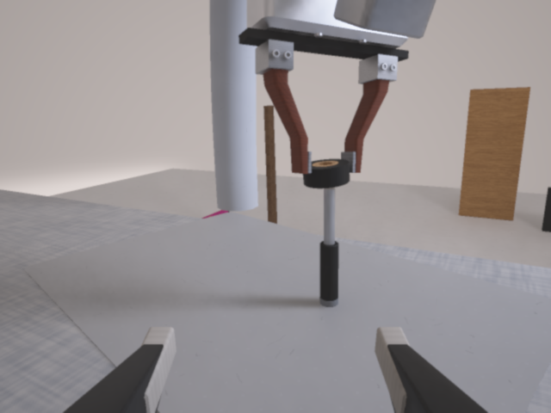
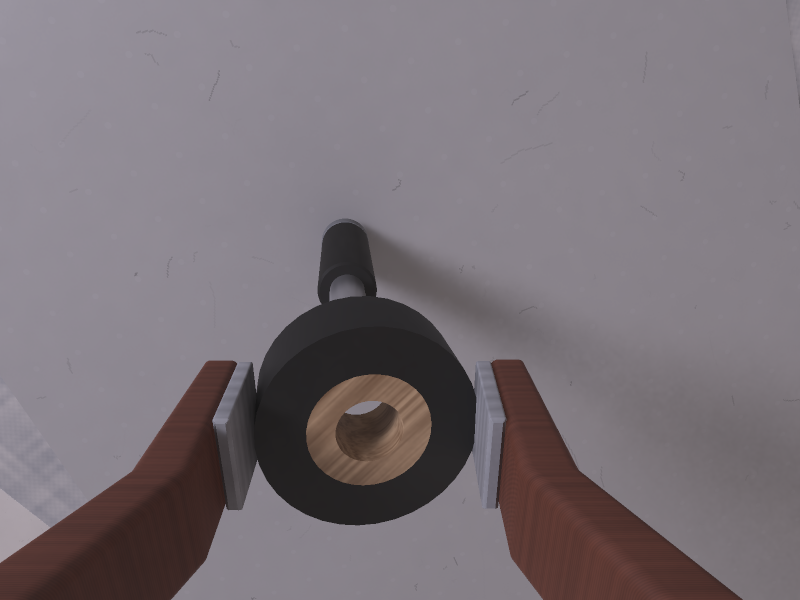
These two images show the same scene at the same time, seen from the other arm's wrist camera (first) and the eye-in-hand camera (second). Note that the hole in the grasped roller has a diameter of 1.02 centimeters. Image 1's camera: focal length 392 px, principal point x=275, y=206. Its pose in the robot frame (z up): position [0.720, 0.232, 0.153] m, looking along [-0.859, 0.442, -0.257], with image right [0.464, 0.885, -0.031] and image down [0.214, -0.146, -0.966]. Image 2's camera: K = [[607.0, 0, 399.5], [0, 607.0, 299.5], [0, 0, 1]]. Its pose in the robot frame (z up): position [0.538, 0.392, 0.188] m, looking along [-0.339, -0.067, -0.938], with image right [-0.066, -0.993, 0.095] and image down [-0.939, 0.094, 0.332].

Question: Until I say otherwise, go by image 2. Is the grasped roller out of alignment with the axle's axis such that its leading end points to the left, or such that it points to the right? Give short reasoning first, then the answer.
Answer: Leading end at x=358, y=387
10 mm back along its center line: x=366, y=417
If it were straight, that would be at x=360, y=418
The difference has a component of 6.0 px to the right
At about 6.52 px/mm, that's 6.0 / 6.52 = 0.9 mm
Its tail end leans asin(0.9 / 10) = 5° that way, so its leading end points to the left
Answer: left

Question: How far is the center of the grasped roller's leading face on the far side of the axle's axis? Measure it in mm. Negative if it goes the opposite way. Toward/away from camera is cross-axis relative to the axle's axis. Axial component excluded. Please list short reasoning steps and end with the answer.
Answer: Image 2: leading end at x=358, y=387, axle at x=350, y=367
Image 1: leading end at x=326, y=182, axle at x=329, y=188
Let g be the gap along the axis, d the offset away from image 2's camera, and s the offset to the right in image 2
s ≈ 1.2 mm
In image 2 it looks 3.5 mm out along the axis: 0.43 g + 0.9 d - 0.01 s = 3.5
In image 1 it looks 4.3 mm out along the axis: 0.98 g + 0.18 d - 0.12 s = 4.3
Solving: g = 4.2 mm, d = 1.9 mm
Answer: 1.9
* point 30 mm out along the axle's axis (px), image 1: x=329, y=146
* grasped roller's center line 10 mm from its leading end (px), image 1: x=325, y=169
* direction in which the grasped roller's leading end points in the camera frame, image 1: [0.11, 0.95, 0.29]
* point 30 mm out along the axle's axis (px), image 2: x=354, y=470
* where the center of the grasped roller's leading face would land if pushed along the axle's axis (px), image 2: x=357, y=376
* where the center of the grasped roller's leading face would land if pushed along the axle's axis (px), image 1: x=326, y=188

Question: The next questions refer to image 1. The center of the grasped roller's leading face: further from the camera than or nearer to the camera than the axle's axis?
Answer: further
